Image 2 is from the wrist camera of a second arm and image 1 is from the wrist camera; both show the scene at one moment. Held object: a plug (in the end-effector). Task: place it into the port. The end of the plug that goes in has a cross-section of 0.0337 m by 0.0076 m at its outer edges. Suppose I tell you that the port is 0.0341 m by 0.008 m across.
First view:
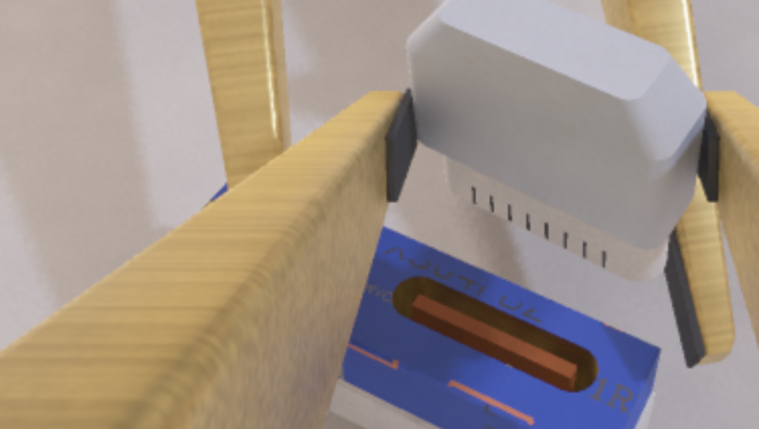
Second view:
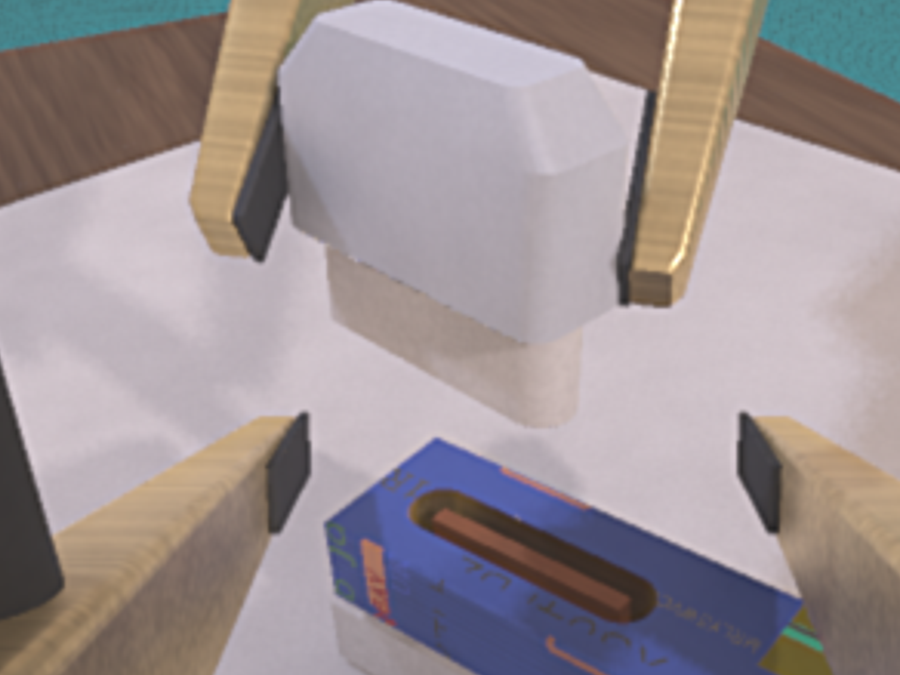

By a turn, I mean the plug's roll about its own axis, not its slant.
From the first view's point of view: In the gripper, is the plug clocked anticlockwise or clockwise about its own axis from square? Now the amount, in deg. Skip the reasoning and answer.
Clockwise, 31 degrees

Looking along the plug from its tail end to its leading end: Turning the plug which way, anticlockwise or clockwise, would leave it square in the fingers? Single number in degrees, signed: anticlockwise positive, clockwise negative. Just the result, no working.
31

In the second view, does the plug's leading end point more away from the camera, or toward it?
Away

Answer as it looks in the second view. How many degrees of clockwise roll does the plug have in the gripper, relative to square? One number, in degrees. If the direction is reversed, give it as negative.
31

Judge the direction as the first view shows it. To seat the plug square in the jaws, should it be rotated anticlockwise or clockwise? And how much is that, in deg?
Anticlockwise, 31 degrees
